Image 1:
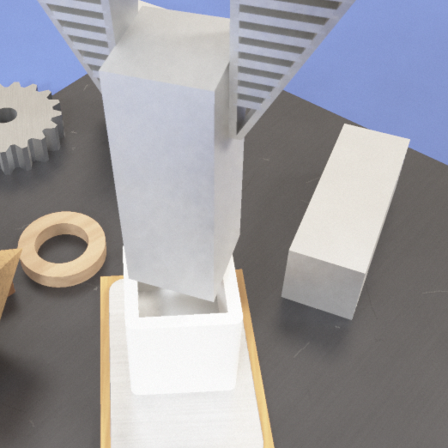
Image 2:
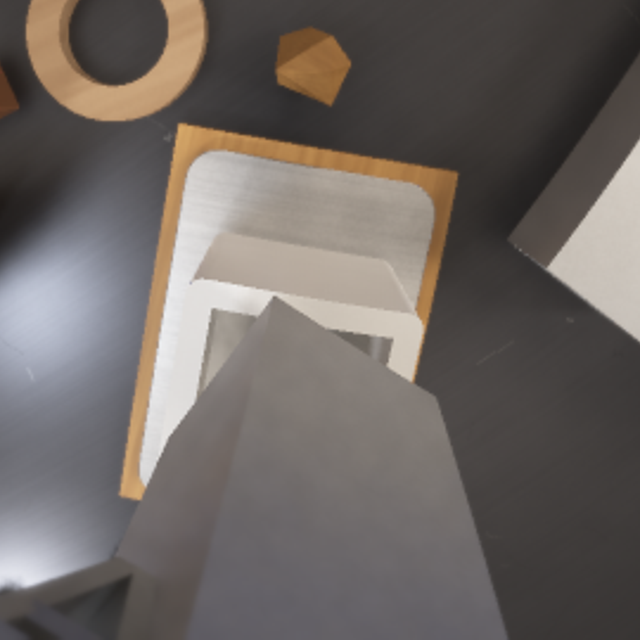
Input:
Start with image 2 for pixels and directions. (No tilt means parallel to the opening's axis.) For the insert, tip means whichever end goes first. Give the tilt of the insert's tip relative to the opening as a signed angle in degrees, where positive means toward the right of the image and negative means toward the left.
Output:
+2.6°
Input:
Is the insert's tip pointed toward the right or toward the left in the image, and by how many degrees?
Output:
Toward the right, 2.6°
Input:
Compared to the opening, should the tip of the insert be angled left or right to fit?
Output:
Left.
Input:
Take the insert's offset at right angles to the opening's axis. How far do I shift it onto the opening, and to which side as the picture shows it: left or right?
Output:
2.3 mm to the left
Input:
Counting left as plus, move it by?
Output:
2.3 mm
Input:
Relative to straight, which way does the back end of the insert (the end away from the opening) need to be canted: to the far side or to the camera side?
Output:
Camera side
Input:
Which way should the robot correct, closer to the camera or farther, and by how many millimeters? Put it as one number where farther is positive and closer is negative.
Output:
+1.9 mm
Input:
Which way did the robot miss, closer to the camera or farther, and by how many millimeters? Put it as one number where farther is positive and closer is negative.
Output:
-1.9 mm
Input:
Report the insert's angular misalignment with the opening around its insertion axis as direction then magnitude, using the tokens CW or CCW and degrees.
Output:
CW 23.8
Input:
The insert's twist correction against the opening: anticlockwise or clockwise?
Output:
The twist correction is anticlockwise.
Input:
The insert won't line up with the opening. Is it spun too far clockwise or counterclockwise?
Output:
It's spun 23.8° too far clockwise.
